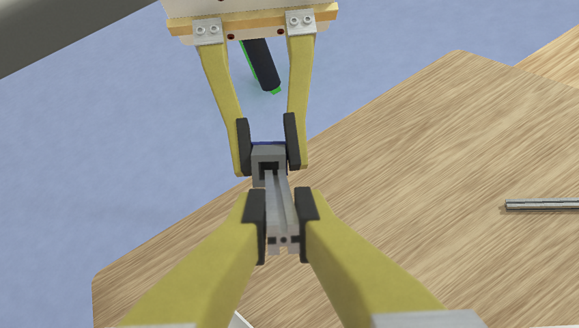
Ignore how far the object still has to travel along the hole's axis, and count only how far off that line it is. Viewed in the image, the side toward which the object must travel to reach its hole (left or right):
Left
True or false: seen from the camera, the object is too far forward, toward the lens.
False
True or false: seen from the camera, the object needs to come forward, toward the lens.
True
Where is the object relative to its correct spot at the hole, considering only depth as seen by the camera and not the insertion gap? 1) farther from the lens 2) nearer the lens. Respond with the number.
1
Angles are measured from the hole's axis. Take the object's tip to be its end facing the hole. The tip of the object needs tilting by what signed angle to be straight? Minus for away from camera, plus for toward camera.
+4°
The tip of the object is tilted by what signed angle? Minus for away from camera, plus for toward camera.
-4°
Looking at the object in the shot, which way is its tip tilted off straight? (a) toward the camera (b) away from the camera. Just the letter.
b
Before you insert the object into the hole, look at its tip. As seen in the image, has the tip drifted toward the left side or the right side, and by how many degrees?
The left side, 2 degrees
